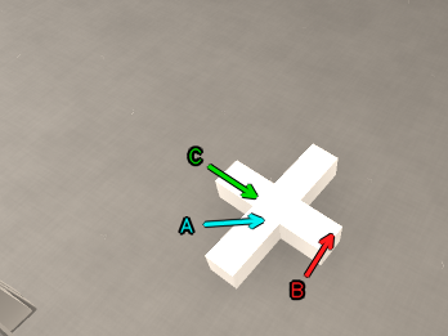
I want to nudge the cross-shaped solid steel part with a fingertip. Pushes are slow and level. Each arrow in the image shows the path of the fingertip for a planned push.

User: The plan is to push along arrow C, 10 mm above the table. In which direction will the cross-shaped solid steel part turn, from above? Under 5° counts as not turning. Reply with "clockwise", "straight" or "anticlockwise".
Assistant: straight
